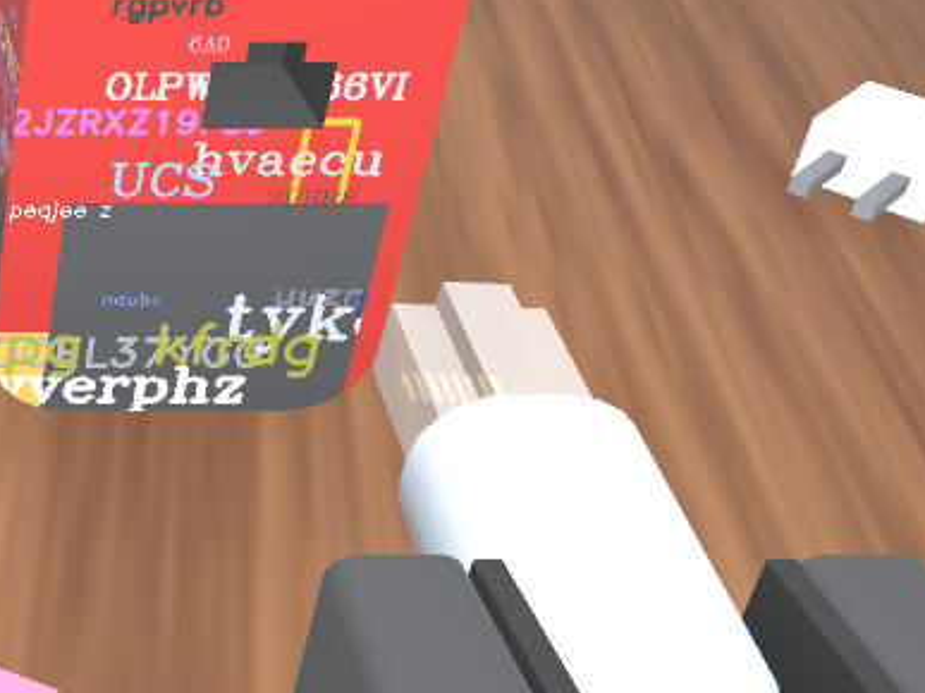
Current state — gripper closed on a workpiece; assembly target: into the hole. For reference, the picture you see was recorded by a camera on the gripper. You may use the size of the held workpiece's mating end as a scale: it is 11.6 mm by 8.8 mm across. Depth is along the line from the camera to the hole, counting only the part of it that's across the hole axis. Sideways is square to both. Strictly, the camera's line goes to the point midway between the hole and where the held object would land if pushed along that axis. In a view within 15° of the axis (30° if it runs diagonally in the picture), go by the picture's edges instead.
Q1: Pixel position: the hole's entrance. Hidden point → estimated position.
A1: [268, 96]
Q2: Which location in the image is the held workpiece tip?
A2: [456, 337]
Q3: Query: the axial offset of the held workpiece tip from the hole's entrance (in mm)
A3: 44
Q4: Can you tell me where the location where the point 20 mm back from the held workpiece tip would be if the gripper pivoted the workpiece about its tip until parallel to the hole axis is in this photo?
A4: [560, 501]
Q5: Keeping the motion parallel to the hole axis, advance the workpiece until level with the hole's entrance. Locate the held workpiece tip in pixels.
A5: [299, 90]
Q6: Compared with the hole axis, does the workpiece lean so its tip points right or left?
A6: Right
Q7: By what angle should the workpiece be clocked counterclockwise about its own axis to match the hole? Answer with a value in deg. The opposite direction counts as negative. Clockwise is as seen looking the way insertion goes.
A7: 0
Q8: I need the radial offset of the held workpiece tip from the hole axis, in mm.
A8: 3
